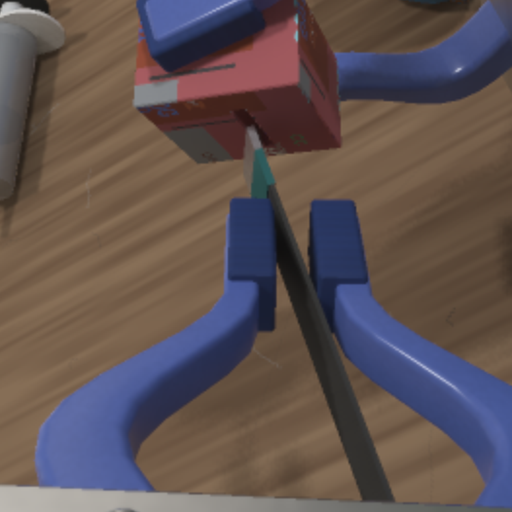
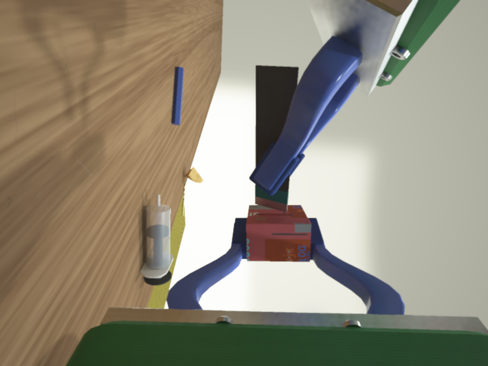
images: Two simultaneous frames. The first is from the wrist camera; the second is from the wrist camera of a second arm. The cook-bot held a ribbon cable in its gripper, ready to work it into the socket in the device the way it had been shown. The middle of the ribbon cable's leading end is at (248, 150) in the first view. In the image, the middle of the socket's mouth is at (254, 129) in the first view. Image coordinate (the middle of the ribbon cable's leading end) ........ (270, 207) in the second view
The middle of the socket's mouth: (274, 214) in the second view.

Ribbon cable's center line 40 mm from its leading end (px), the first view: (343, 408)
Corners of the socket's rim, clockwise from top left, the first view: (231, 111), (244, 109), (274, 146), (263, 147)
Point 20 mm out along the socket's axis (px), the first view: (253, 257)
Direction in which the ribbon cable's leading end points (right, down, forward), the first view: [-0.26, -0.80, 0.54]
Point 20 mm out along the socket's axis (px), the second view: (274, 168)
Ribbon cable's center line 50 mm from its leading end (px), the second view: (275, 85)
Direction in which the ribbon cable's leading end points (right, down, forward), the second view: [0.02, 0.85, 0.52]
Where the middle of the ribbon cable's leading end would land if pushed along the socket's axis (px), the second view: (270, 213)
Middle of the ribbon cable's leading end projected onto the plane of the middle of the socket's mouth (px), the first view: (248, 134)
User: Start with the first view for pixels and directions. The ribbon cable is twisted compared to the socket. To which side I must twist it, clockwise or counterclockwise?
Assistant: Counterclockwise
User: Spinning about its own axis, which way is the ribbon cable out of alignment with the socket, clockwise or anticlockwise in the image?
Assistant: It's out clockwise.
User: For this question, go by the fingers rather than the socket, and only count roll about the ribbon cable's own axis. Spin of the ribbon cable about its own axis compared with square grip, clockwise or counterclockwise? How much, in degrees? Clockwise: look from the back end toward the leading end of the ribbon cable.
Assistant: Clockwise, 2°
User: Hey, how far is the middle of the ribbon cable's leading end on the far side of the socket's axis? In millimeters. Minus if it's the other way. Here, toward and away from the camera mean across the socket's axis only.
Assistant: 1.9
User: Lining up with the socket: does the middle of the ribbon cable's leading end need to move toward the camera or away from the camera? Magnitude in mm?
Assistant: Toward, 1.9 mm
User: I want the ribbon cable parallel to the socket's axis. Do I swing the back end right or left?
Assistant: Left
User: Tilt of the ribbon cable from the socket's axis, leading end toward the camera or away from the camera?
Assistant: Away
